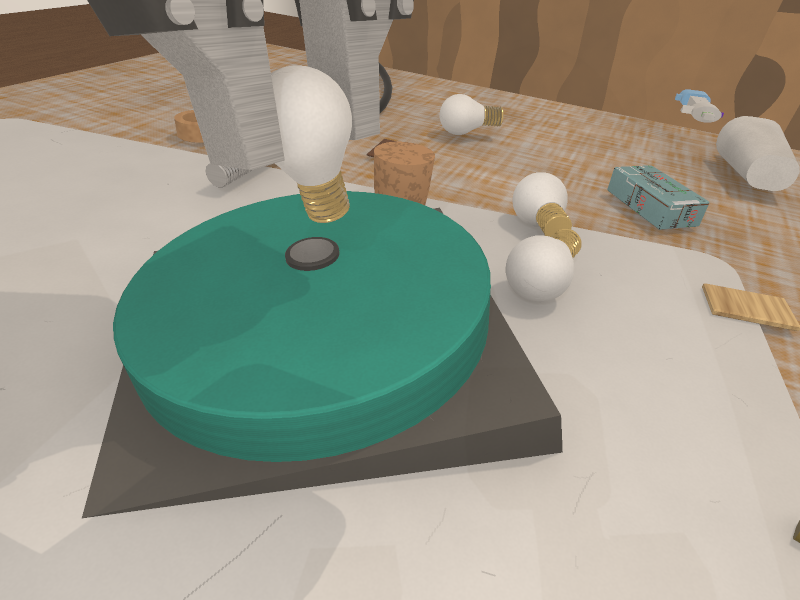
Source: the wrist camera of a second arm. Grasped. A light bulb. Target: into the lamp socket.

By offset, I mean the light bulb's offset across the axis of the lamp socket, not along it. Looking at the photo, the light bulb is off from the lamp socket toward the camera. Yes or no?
Yes

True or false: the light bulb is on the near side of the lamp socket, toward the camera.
True

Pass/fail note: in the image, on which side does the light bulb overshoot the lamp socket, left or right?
Right

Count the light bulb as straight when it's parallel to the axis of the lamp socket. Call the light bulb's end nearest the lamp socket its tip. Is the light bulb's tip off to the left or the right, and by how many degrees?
The right, 7°

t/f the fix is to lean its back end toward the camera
false
